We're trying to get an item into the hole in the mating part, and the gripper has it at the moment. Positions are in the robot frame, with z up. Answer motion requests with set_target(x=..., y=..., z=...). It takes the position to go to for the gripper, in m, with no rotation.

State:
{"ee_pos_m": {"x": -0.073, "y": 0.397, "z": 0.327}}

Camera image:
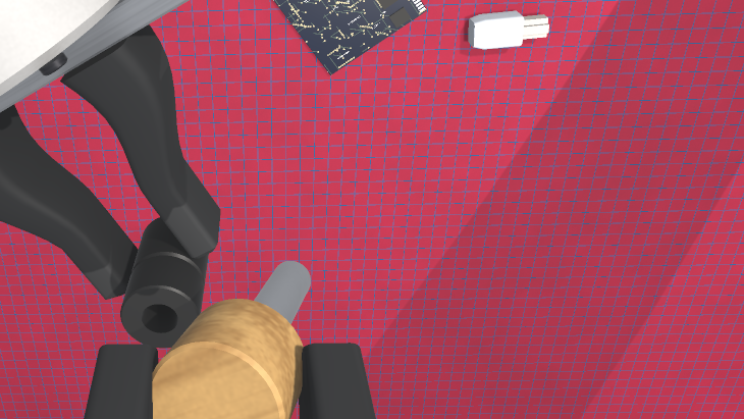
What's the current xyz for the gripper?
{"x": -0.073, "y": 0.397, "z": 0.327}

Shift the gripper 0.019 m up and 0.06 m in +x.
set_target(x=-0.013, y=0.397, z=0.346)
